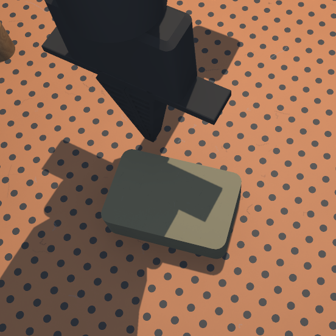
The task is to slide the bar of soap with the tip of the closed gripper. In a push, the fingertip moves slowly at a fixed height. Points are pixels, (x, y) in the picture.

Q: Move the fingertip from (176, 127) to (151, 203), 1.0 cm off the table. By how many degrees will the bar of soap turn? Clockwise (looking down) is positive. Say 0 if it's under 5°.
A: -29
